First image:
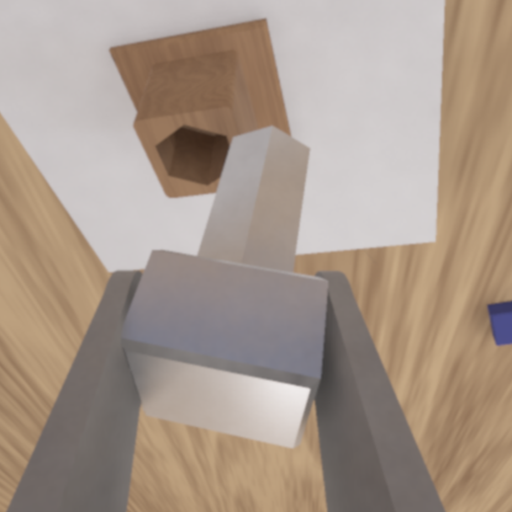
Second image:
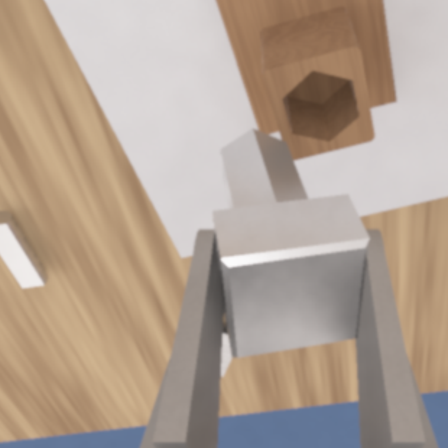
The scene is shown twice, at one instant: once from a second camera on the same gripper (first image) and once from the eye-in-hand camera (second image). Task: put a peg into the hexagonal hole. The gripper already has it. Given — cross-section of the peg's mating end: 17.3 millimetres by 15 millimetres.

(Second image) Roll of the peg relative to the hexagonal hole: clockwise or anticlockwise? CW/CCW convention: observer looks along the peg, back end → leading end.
clockwise
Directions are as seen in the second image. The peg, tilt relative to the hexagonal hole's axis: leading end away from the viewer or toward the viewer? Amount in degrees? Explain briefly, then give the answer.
If it were straight, the peg would be seen about 34° from end-on
It's seen about 33° from end-on
Its back end leans 34 - 33 = 1° toward the viewer, so its leading end points away from the viewer
So: 1 degree away
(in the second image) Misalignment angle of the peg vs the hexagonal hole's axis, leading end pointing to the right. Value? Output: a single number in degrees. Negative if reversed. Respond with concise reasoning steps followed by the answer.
Leading end at (254, 162)
30 mm back along its center line: (279, 244)
If it were straight, that would be at (257, 250)
The difference has a component of 22.2 px to the right
At about 5.17 px/mm, that's 22.2 / 5.17 = 4.3 mm
Its back end leans asin(4.3 / 30) = 8° that way, so its leading end points to the left
So: -8
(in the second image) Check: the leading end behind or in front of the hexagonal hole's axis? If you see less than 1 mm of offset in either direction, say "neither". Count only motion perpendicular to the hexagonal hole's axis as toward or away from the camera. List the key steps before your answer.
The second image: leading end at (254, 162), hexagonal hole at (321, 107)
The first image: leading end at (270, 158), hexagonal hole at (196, 156)
Let g be the gap along the axis, d the offset away from the second image's camera, and s the offset to the right in the second image
s ≈ -16.7 mm
In the second image it looks 8.4 mm out along the axis: 0.5 g + 0.86 d + 0.1 s = 8.4
In the first image it looks -2.1 mm out along the axis: 0.69 g - 0.7 d + 0.19 s = -2.1
Solving: g = 8.5 mm, d = 6.8 mm
So: behind
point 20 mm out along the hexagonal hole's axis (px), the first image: (184, 226)
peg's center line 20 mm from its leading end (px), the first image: (252, 239)
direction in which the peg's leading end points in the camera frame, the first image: [0.20, -0.68, 0.71]
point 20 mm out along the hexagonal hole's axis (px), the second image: (331, 156)
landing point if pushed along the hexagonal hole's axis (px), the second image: (253, 142)
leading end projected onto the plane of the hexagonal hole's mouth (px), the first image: (270, 131)
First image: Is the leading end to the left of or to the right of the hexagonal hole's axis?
right
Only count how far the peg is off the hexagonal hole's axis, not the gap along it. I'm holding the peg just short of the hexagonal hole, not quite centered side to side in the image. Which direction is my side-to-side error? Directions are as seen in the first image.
Rightward.
